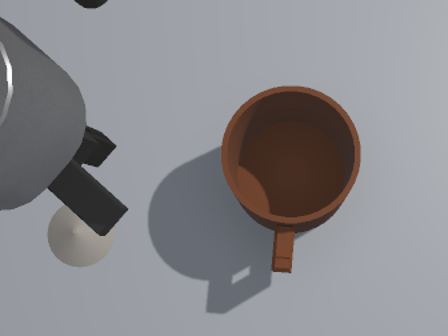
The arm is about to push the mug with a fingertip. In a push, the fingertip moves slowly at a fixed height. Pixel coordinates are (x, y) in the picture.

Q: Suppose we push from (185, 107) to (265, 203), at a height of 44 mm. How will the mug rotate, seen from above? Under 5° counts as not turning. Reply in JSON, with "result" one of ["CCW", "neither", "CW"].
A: {"result": "CCW"}
